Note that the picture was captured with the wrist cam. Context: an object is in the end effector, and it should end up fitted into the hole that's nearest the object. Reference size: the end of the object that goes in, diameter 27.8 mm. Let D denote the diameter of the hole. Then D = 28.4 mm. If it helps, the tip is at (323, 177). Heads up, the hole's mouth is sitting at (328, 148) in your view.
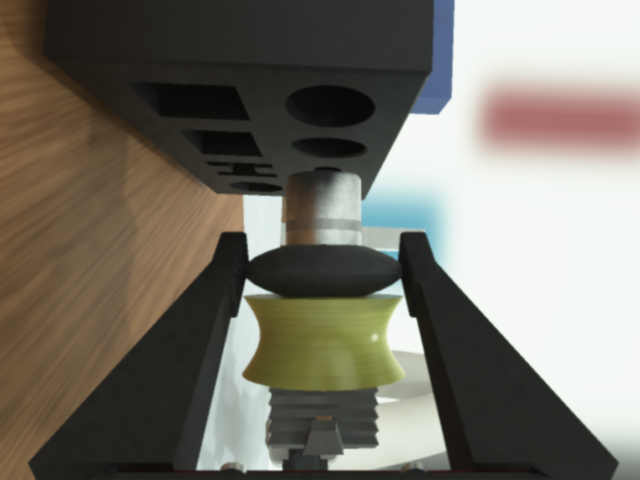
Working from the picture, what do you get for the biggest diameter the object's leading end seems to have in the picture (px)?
71 px
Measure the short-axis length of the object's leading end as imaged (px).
14 px
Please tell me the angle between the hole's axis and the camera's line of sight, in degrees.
75°
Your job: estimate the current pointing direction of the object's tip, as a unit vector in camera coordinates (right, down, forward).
[0.00, -1.00, 0.08]
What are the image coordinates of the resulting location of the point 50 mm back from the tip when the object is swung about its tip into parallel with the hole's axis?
(317, 313)
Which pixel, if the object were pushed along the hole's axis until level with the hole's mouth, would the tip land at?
(324, 146)
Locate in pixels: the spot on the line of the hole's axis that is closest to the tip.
(326, 180)
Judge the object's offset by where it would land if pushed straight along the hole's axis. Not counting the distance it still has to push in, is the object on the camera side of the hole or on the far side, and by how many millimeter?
On the camera side, 3.8 mm.
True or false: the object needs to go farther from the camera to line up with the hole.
True
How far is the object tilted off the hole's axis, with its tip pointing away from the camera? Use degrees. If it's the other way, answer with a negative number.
-1
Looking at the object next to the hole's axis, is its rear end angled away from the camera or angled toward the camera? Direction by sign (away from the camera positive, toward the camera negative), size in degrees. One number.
1
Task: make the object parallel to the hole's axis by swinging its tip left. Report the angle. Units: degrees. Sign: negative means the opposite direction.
-3
